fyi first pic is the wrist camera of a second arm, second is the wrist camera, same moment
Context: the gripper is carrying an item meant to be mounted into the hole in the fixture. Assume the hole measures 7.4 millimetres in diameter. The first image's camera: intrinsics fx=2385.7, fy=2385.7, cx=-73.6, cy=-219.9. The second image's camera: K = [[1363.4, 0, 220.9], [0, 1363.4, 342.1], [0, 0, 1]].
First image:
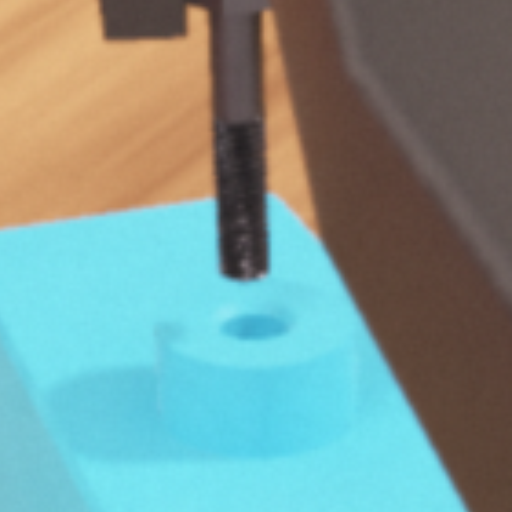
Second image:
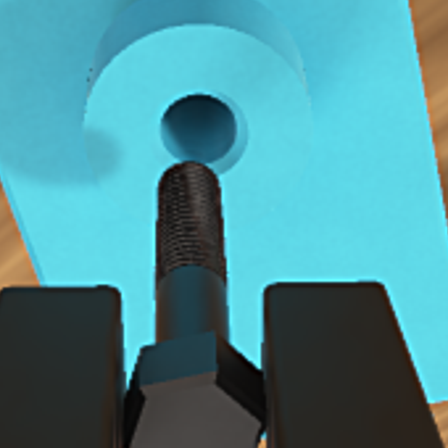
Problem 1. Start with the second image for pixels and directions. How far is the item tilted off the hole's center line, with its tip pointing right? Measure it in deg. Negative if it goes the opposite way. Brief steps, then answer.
Tip at (188, 188)
30 mm back along its center line: (193, 383)
If it were straight, that would be at (191, 381)
The difference has a component of 1.8 px right
At about 13.77 px/mm, that's 1.8 / 13.77 = 0.1 mm
Its rear end leans asin(0.1 / 30) = 0° that way
=> 0

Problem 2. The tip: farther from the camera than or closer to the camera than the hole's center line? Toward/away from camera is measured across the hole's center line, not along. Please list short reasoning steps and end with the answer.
The second image: tip at (188, 188), hole at (198, 134)
The first image: tip at (243, 271), hole at (253, 320)
Let g be the gap along the axis, d the offset away from the second image's camera, and s the offset to the right in the second image
s ≈ -1.0 mm
In the second image it looks 4.8 mm out along the axis: 0.43 g + 0.9 d + 0.01 s = 4.8
In the first image it looks 5.1 mm out along the axis: 0.9 g - 0.44 d + 0.04 s = 5.1
Solving: g = 6.7 mm, d = 2.1 mm
=> Farther

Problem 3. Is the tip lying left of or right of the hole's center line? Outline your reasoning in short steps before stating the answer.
Tip at (188, 188), hole at (198, 134)
Gap along the axis ≈ 6.8 mm
Pushed straight in, it lands at (188, 155)
Its miss has a component of 10.6 px left
Scale that way ≈ 10.58 px/mm
Offset = 10.6 / 10.58 = 1.0 mm
=> Left
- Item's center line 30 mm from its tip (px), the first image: (234, 6)
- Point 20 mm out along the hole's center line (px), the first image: (247, 148)
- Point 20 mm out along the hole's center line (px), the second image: (201, 240)
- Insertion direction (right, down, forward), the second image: [-0.03, -0.56, 0.83]
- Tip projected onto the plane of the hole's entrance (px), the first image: (246, 329)

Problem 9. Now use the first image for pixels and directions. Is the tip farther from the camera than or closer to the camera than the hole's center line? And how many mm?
Closer, 2.2 mm

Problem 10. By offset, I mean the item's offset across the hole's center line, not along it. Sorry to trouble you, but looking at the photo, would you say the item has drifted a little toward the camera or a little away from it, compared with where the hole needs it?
toward
